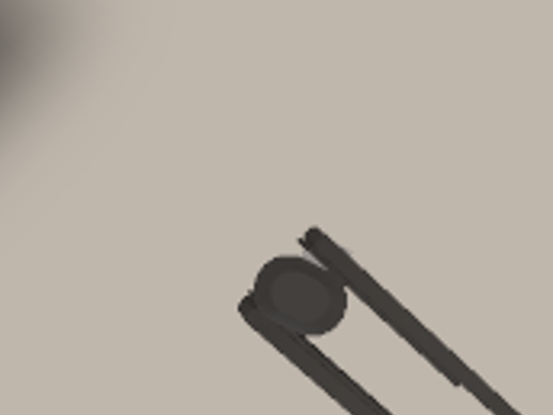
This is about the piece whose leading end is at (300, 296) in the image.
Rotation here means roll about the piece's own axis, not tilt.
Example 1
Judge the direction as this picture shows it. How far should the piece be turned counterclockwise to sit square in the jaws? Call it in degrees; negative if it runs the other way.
-16
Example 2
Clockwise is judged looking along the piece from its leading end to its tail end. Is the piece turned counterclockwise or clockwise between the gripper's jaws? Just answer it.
counterclockwise
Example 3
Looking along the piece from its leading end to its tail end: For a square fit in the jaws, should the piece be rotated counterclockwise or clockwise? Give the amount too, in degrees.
clockwise, 16°
